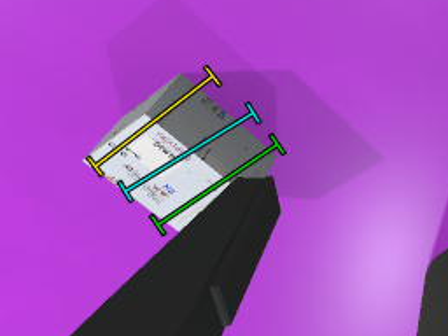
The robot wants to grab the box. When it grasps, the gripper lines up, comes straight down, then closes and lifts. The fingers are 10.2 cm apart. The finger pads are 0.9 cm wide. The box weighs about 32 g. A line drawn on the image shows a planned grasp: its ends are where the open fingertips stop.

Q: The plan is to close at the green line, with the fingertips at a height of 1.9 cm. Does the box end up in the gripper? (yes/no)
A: yes
